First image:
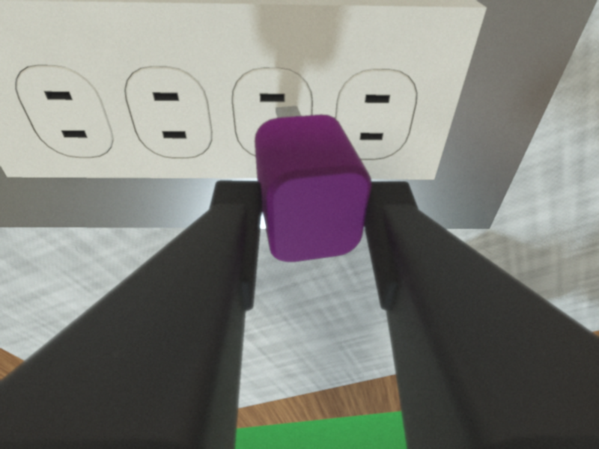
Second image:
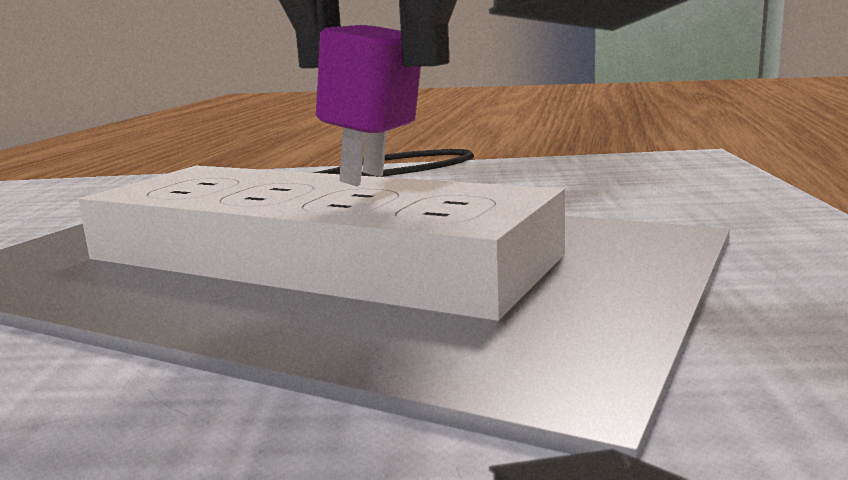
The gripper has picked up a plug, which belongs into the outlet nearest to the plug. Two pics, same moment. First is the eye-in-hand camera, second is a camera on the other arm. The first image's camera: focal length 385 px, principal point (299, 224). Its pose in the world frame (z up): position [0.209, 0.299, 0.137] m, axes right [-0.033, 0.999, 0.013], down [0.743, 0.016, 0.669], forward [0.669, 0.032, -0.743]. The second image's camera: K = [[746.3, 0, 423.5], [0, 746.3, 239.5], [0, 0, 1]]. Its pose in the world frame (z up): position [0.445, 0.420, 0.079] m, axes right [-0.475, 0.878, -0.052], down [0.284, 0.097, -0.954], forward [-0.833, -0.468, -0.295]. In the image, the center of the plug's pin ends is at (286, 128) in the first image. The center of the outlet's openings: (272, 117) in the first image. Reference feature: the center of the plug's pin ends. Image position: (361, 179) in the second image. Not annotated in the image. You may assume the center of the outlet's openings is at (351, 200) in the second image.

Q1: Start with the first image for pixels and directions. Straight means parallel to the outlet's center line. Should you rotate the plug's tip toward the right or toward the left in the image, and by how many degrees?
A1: Toward the right, 11°

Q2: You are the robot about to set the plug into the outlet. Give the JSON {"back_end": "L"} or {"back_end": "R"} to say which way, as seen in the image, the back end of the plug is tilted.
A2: {"back_end": "R"}
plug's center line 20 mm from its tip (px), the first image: (299, 165)
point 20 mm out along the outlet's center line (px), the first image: (270, 151)
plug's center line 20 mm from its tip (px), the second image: (367, 112)
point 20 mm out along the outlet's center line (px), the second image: (345, 134)
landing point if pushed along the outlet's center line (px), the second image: (363, 201)
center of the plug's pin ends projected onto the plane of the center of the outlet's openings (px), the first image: (286, 117)

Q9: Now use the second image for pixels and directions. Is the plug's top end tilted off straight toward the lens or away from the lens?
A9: Toward the lens, 6 degrees.

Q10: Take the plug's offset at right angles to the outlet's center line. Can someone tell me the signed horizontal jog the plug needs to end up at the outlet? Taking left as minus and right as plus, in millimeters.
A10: -4 mm

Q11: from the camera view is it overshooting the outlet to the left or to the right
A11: to the right
